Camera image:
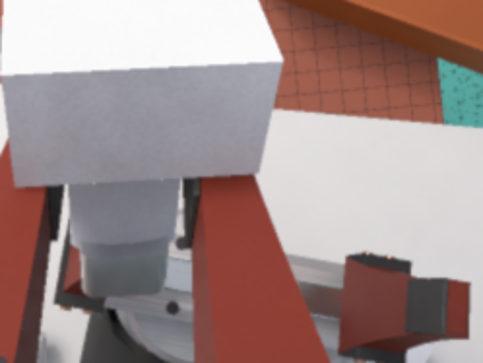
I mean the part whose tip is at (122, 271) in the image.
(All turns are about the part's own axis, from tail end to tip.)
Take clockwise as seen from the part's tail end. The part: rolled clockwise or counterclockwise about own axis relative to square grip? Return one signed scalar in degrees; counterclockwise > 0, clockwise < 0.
8
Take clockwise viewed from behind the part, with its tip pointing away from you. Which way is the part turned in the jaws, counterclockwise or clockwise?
Counterclockwise
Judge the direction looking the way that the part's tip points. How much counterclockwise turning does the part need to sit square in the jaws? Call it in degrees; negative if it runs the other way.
-8
